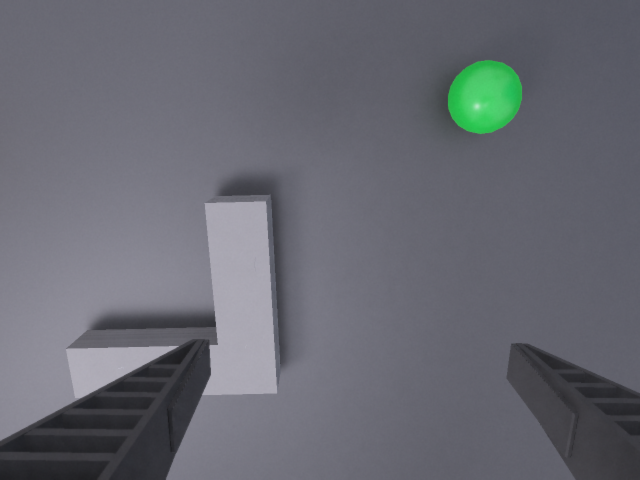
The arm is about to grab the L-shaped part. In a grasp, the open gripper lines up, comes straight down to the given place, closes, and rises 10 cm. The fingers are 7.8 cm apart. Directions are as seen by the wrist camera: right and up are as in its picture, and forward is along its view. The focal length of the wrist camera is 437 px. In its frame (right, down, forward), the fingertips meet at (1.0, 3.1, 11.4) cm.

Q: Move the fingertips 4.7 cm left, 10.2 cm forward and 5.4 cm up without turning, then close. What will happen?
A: It's held firmly, and lifts cleanly.
